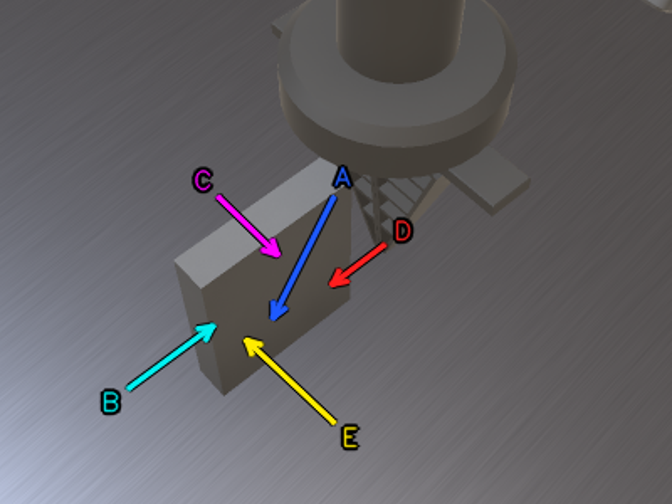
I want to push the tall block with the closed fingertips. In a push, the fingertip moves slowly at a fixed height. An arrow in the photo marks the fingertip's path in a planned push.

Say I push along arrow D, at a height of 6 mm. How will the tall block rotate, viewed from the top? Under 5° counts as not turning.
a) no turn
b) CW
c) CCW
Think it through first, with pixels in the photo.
The push goes from (383, 245) to (332, 284).
In the photo, it goes mostly left.
The center of mass is at (271, 281). Projected to the push's height, it's at (275, 326).
The push's line passes through the center of mass.
Pushing left, through the center of mass, slides it with almost no turn.
Answer: a
